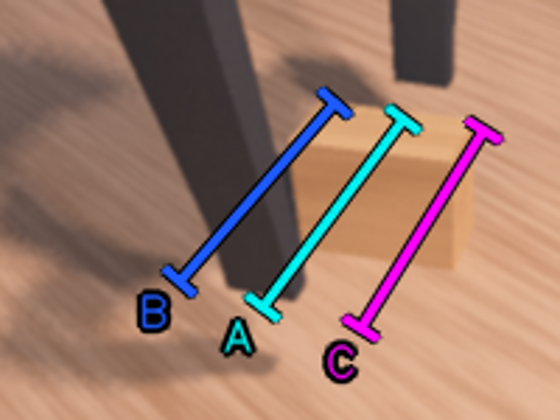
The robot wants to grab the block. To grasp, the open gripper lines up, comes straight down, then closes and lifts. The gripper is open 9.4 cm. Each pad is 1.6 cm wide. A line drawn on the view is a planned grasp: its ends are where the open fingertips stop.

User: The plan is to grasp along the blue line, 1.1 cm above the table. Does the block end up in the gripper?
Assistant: No
